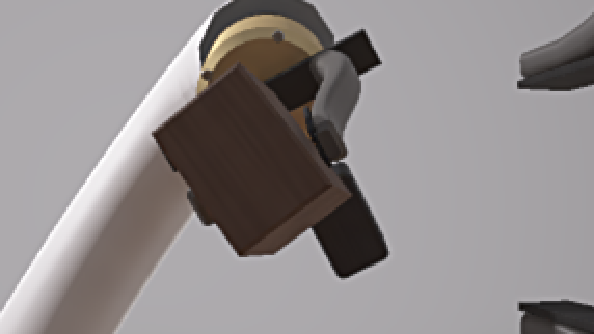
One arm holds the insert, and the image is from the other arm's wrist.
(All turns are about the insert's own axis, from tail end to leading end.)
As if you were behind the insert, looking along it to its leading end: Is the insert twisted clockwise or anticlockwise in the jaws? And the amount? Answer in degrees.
11 deg clockwise
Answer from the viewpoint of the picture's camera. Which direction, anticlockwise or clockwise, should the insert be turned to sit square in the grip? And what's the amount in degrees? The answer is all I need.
11 deg clockwise
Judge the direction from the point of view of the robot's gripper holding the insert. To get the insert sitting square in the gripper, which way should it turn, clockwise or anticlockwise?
Anticlockwise
